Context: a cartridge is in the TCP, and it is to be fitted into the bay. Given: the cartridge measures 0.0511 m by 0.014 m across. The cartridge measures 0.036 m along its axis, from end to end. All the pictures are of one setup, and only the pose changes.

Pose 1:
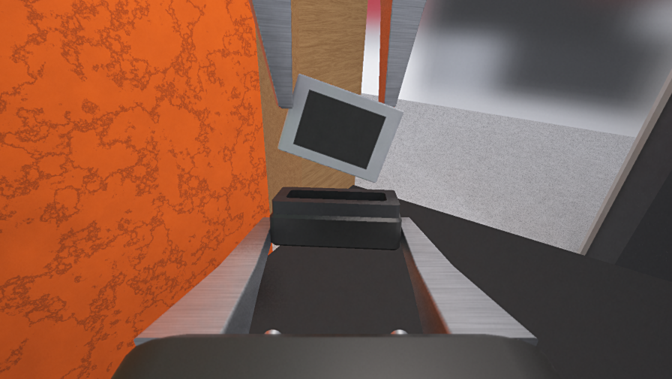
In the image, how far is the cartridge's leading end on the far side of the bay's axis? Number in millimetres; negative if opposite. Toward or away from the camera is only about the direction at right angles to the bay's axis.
-3.5
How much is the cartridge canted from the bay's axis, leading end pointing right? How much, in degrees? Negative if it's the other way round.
-18.0
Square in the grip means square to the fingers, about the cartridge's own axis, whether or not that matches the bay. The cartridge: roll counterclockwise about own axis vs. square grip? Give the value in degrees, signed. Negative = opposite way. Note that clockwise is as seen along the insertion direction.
-22.2
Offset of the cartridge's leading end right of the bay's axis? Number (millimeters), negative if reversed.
-4.7
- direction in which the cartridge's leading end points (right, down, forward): [-0.32, 0.90, 0.29]

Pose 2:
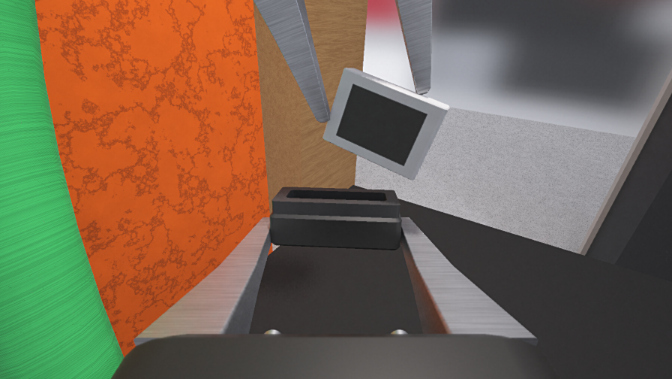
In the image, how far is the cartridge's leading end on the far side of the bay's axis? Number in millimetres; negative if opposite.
1.8
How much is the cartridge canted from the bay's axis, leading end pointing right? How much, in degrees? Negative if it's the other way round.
-17.6
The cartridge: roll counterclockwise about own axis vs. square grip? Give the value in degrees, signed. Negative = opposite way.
-16.5
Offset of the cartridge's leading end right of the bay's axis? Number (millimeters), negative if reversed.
16.6
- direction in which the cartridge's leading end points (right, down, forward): [-0.30, 0.84, 0.45]

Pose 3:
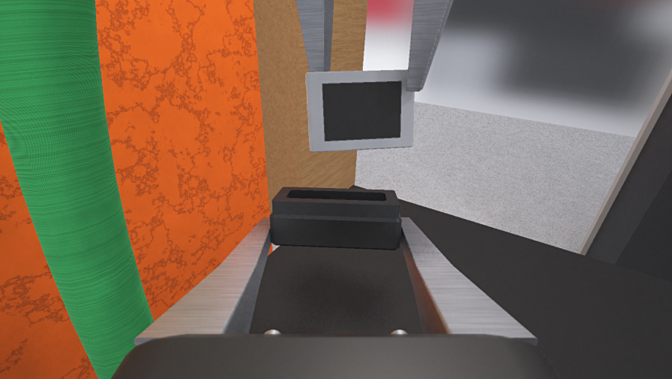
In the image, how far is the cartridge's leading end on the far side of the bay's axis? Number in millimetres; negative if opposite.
0.0
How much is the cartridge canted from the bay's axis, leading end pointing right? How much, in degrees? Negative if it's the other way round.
2.7
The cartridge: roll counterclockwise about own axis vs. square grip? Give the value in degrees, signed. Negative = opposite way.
29.1
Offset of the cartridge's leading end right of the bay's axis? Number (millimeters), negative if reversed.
11.7
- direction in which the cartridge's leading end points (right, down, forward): [0.04, 0.96, 0.28]

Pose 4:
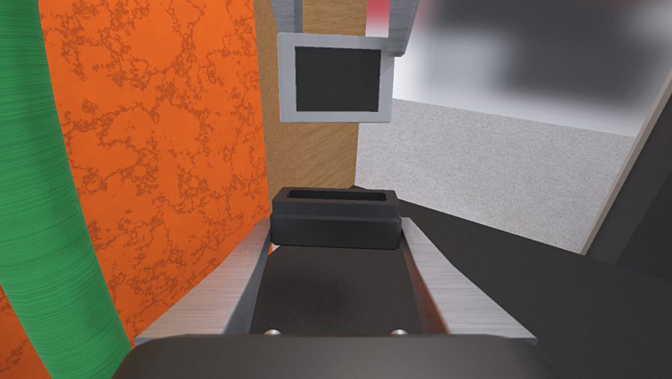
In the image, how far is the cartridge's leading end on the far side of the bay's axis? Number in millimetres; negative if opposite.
-8.7
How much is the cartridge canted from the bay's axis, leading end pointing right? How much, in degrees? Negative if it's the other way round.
0.0
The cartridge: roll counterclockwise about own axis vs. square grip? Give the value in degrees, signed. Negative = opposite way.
28.4
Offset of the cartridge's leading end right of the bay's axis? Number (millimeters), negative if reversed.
-1.1
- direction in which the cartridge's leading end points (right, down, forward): [-0.01, 0.96, 0.28]

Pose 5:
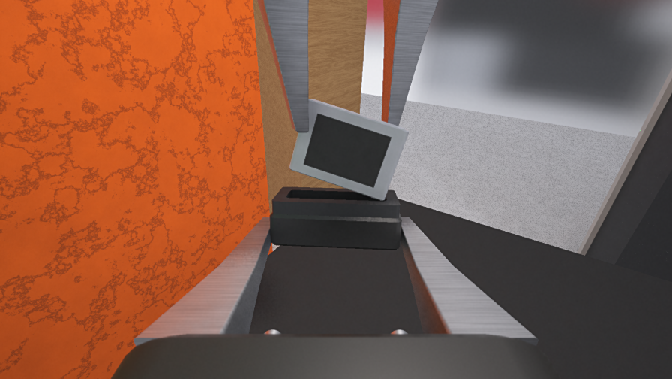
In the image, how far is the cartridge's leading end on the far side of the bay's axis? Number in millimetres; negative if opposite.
0.0
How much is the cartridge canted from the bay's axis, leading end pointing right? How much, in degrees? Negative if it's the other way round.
-16.1
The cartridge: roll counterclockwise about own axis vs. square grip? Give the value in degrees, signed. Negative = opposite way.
-28.2
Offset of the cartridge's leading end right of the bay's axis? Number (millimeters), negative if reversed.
0.3
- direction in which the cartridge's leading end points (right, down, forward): [-0.29, 0.91, 0.29]

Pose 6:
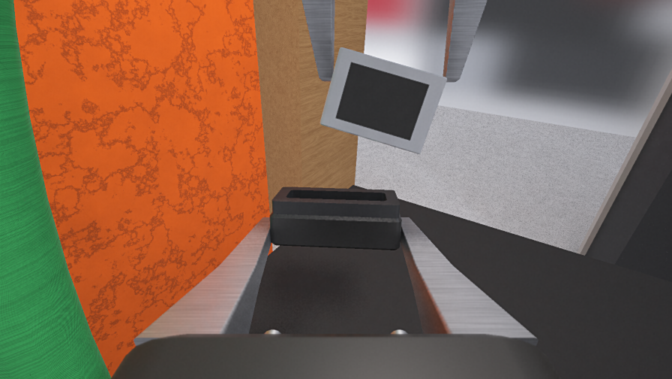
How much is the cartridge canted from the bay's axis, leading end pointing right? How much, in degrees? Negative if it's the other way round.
-15.2
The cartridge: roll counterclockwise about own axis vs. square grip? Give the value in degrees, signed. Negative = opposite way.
-0.6
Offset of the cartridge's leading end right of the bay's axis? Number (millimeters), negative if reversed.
16.2
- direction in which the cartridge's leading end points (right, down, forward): [-0.27, 0.93, 0.26]

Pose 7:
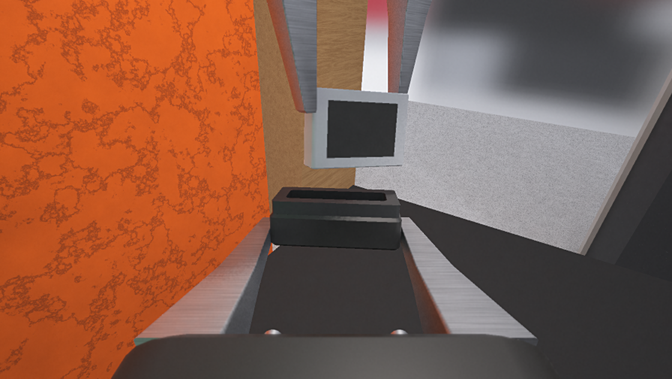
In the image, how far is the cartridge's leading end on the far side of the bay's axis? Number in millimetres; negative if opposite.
-1.0
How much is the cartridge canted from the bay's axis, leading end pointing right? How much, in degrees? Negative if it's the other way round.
-1.2
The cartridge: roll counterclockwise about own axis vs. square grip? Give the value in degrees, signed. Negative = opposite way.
-14.7
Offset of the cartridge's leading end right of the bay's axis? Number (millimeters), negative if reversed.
9.1
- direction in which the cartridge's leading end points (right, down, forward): [-0.03, 0.97, 0.23]

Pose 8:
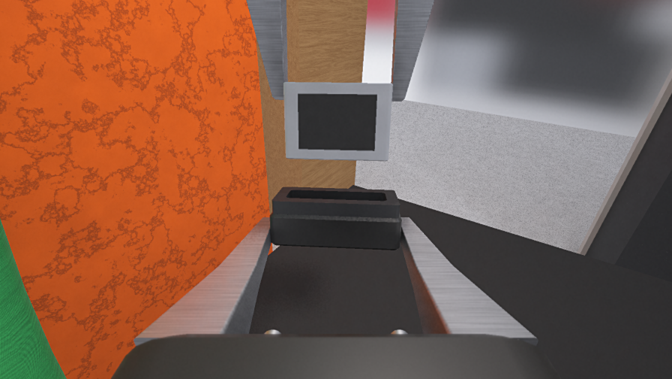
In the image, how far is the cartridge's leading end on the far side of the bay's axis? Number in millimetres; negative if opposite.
0.0
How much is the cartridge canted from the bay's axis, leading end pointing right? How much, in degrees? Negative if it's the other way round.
0.0
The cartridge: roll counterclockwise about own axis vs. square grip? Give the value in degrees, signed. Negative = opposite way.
0.0
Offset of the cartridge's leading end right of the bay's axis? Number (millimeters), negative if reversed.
0.0
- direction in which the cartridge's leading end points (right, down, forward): [-0.01, 0.96, 0.28]
